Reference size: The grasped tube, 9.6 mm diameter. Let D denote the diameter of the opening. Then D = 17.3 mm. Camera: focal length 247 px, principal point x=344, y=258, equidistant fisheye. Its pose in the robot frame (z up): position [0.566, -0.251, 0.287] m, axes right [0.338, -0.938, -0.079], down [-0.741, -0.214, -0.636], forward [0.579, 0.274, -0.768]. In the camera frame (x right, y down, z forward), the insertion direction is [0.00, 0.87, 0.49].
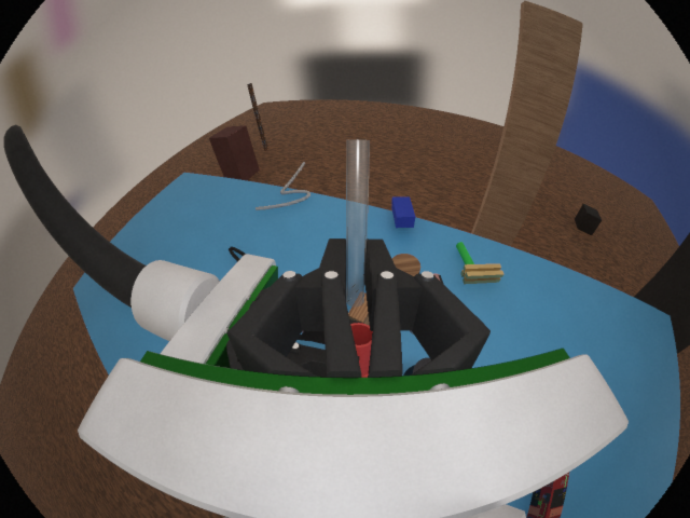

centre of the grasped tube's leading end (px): x=354, y=301
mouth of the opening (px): x=358, y=334
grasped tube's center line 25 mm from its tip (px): x=356, y=260
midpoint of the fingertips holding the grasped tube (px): x=355, y=258
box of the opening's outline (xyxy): [344, 324, 372, 345]
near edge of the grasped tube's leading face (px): x=354, y=306
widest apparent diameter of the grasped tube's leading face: 18 px
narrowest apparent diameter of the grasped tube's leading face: 11 px
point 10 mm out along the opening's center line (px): x=359, y=322
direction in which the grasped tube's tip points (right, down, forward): [0.00, 0.88, 0.48]
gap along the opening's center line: 26 mm
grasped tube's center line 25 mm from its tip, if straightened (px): x=356, y=260
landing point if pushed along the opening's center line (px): x=353, y=334
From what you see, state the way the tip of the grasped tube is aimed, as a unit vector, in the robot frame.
[-0.37, -0.06, -0.93]
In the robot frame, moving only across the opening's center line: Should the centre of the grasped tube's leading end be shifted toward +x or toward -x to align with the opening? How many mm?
+x, 1 mm
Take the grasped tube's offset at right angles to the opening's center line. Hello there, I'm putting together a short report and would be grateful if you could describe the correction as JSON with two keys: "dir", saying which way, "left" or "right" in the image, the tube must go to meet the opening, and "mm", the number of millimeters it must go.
{"dir": "right", "mm": 3}
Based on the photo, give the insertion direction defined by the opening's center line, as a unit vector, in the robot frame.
[-0.37, -0.06, -0.93]
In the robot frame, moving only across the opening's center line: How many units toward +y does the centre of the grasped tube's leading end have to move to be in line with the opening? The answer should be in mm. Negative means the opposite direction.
-3
